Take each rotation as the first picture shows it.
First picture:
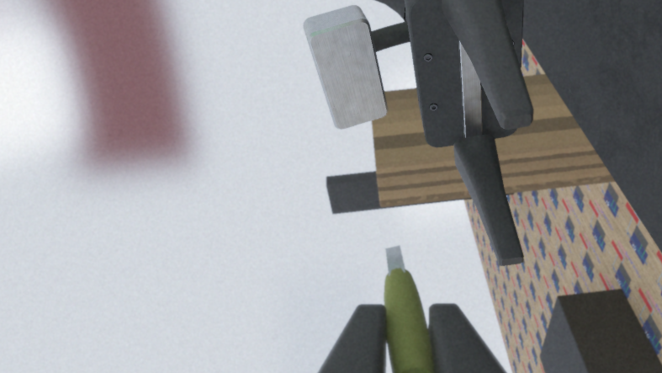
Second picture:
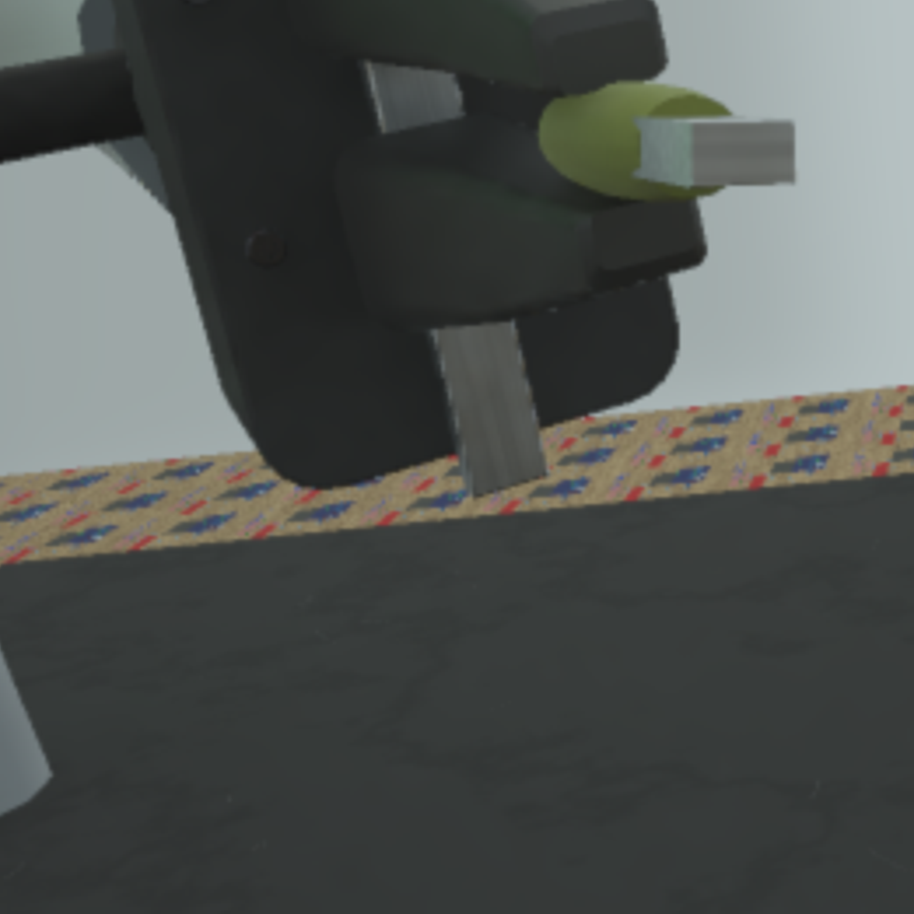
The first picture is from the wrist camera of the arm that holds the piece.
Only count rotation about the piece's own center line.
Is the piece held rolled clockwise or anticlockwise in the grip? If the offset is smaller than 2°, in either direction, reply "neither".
Anticlockwise
